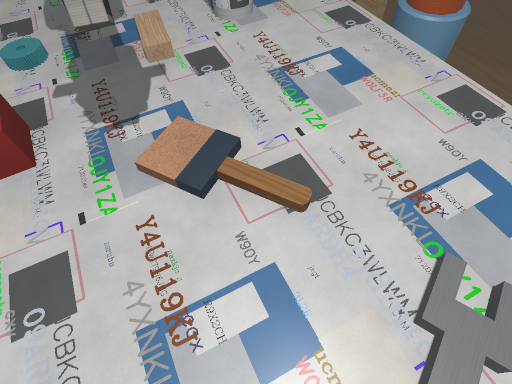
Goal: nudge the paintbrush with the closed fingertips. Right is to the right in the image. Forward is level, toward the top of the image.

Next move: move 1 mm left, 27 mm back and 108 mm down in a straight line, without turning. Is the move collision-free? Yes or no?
No
